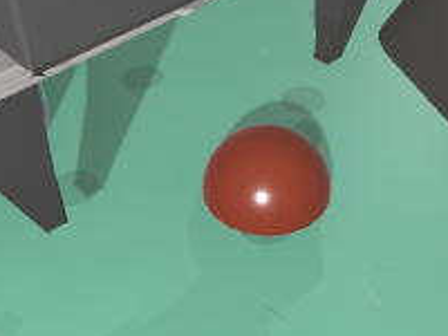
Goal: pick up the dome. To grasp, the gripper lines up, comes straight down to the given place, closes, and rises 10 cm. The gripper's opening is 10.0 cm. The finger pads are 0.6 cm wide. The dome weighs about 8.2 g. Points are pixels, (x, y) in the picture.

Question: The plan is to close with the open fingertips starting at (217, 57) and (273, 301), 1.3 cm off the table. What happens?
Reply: It slips out of the fingers as they lift.
